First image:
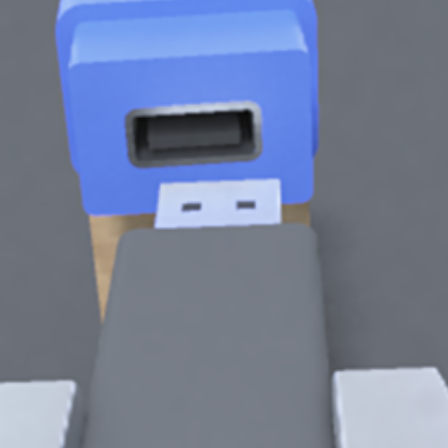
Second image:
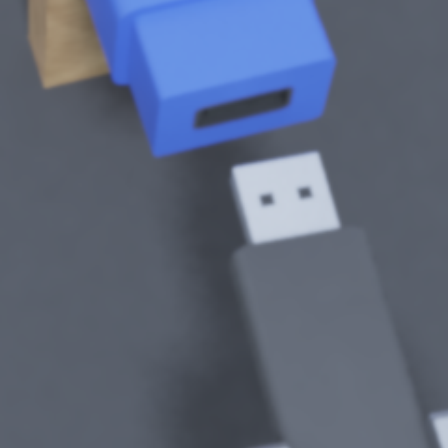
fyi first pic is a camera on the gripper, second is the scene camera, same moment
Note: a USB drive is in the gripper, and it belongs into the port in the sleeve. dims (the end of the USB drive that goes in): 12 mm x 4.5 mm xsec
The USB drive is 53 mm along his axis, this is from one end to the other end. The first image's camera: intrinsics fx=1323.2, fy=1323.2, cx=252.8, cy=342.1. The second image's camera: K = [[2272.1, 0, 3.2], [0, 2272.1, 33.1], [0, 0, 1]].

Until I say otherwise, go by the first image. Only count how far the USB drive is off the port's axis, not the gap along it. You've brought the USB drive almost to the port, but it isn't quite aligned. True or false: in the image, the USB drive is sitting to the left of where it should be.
False
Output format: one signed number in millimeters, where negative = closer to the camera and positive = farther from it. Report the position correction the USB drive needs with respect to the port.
-4
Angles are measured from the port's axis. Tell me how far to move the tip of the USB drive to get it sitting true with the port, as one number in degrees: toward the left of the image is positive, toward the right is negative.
4°
